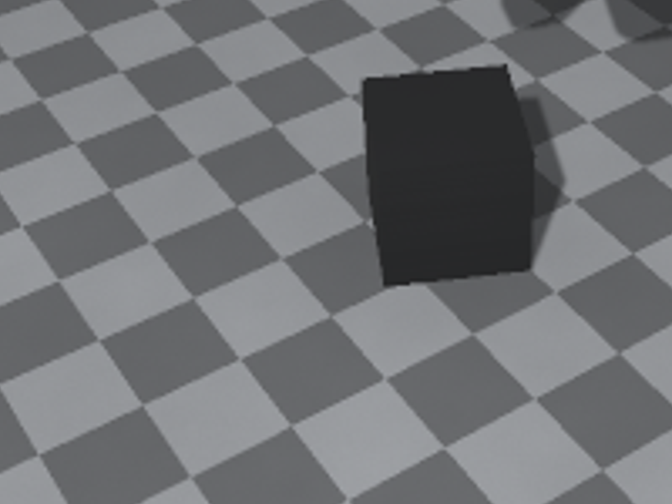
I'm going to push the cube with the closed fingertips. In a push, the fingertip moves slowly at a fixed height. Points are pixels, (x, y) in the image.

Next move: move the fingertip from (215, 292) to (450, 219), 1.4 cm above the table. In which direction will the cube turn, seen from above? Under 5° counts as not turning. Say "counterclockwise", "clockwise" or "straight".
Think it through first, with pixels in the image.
In the image, it goes mostly right.
The center of mass is at (446, 174). Projected to the push's height, it's at (446, 186).
The push's line passes below the center of mass.
Pushing right, below the center of mass, turns it counterclockwise.
Answer: counterclockwise
